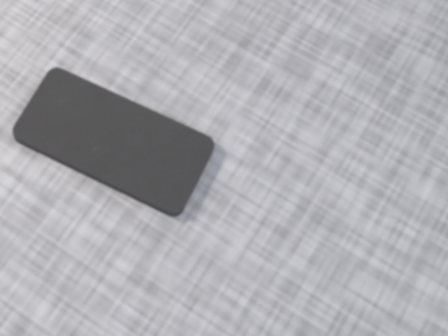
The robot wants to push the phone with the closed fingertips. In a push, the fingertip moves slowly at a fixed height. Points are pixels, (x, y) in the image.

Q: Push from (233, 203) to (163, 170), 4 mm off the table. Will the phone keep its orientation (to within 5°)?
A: Yes
